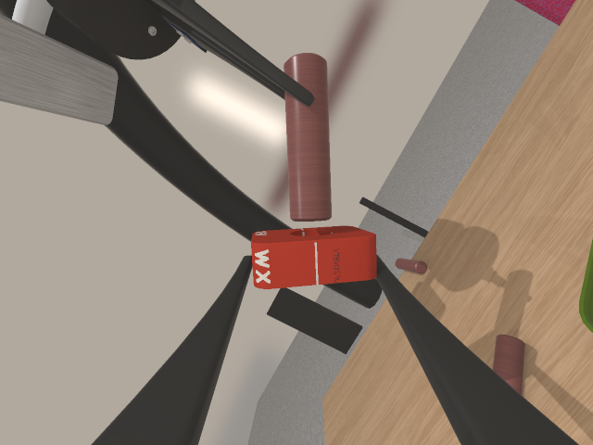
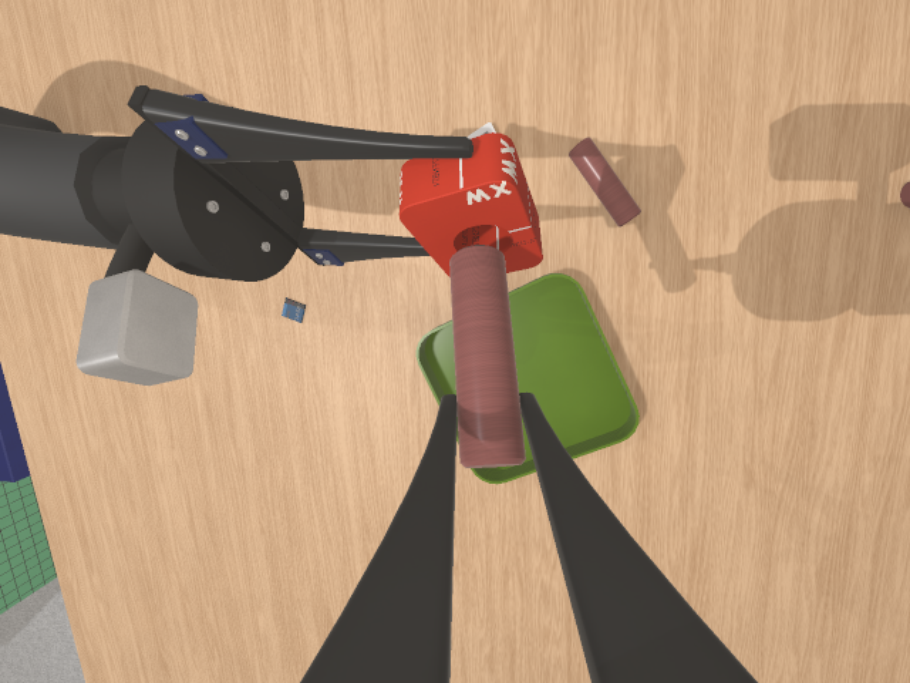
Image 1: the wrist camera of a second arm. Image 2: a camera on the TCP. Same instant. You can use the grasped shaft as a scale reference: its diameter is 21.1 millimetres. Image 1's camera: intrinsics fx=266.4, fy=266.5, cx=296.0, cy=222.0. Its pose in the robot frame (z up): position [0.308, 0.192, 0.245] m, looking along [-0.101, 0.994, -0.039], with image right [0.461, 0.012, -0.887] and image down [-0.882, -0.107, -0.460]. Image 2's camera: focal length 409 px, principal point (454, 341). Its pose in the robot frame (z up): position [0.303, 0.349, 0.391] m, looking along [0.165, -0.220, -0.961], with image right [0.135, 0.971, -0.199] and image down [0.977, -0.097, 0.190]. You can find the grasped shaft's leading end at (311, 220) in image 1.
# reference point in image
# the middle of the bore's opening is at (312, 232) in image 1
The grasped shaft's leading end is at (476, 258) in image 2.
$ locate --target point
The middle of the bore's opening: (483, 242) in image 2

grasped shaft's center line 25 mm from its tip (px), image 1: (309, 170)
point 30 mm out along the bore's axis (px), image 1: (309, 173)
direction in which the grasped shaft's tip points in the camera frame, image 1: [0.04, 1.00, 0.07]
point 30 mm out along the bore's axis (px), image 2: (486, 313)
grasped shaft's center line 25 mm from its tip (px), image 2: (481, 318)
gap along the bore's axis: 6.7 mm
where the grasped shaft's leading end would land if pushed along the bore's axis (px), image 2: (476, 243)
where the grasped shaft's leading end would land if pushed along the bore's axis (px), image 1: (311, 233)
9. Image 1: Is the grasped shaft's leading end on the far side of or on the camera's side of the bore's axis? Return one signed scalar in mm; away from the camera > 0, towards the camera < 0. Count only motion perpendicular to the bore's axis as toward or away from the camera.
-2.6
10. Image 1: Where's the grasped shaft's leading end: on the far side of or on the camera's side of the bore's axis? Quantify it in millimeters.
2.6 mm to the camera's side
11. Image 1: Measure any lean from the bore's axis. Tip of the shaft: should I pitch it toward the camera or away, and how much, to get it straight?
Away, 2°
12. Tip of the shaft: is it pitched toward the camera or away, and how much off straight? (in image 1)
Toward, 2°
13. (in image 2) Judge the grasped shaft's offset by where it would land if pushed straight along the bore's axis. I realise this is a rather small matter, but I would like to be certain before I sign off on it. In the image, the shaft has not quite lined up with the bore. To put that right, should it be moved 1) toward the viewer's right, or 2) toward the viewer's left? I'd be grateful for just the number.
1
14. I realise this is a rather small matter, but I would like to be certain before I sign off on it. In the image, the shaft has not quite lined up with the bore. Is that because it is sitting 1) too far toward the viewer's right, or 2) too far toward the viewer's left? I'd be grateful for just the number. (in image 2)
2
